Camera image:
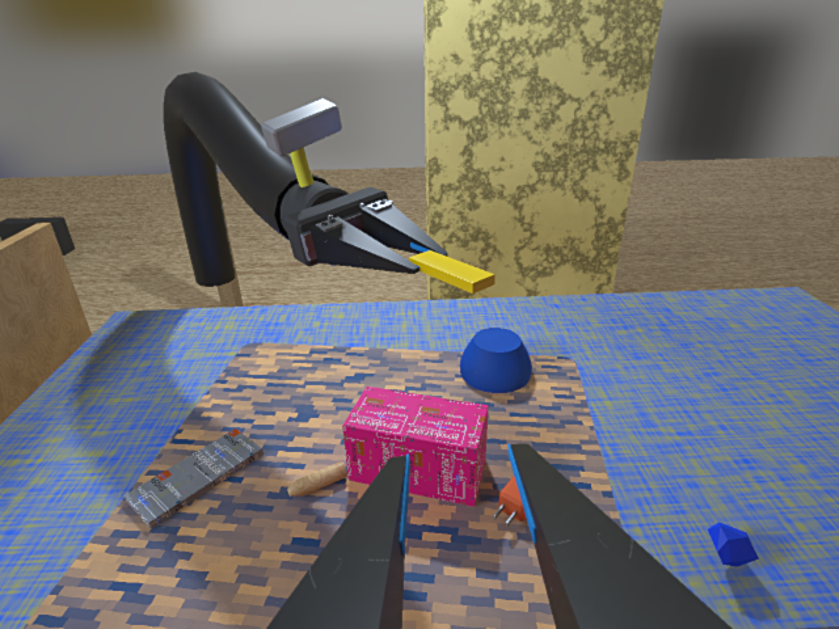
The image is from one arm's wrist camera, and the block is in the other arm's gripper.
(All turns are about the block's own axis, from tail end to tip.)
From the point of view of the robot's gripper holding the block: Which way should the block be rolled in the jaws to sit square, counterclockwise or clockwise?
Clockwise
